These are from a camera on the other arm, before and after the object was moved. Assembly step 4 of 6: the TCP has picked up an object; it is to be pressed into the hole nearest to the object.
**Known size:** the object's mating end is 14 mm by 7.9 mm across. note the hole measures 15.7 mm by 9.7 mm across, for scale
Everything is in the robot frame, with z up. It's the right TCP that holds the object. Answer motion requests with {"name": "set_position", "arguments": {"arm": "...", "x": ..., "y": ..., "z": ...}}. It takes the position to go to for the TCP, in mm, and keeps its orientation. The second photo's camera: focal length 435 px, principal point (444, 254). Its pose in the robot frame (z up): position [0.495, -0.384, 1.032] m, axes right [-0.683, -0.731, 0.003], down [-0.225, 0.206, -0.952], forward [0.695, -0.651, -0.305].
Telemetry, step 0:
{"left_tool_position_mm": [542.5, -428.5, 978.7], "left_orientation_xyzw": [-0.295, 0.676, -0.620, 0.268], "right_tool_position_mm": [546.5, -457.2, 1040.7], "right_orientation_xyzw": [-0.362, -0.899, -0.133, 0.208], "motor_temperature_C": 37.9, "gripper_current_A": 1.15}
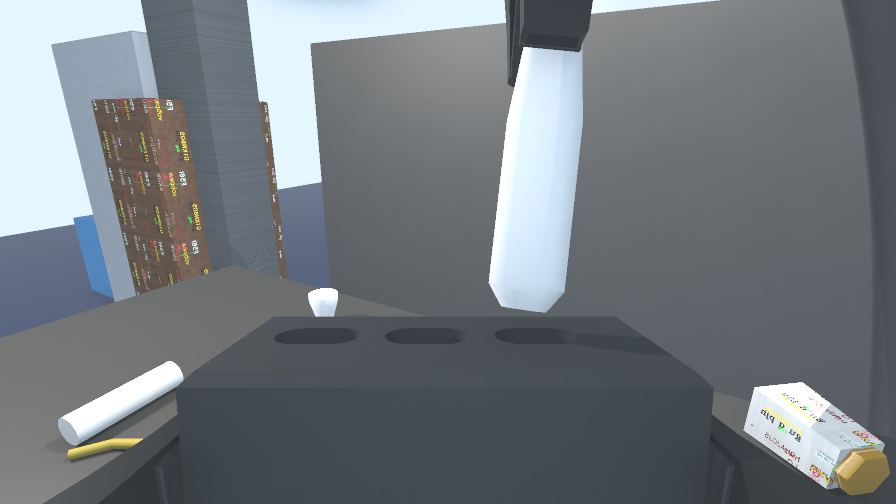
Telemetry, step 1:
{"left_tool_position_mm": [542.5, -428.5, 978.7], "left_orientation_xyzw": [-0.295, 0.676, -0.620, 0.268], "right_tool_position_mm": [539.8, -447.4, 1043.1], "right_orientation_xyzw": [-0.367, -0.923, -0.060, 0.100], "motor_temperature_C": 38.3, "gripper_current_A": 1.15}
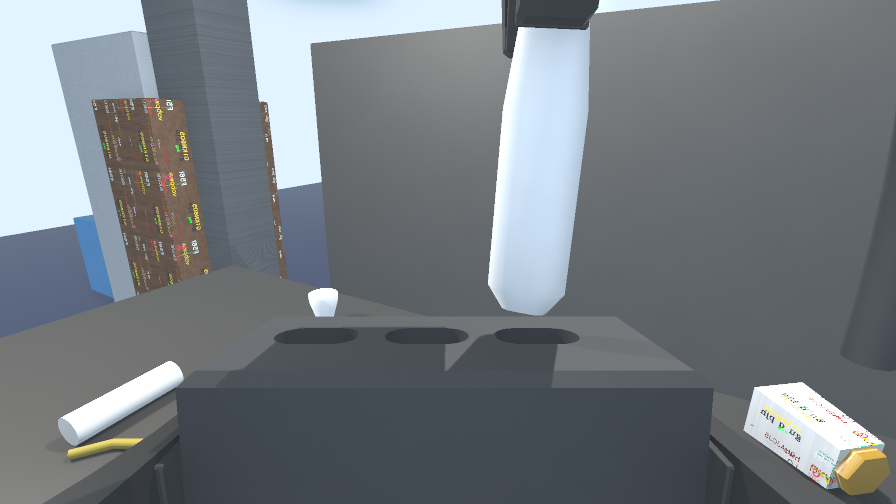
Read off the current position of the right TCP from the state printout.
[539.8, -447.4, 1043.1]
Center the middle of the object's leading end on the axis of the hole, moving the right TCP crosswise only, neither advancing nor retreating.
{"name": "set_position", "arguments": {"arm": "right", "x": 538.0, "y": -449.2, "z": 1043.1}}
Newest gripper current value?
1.15 A
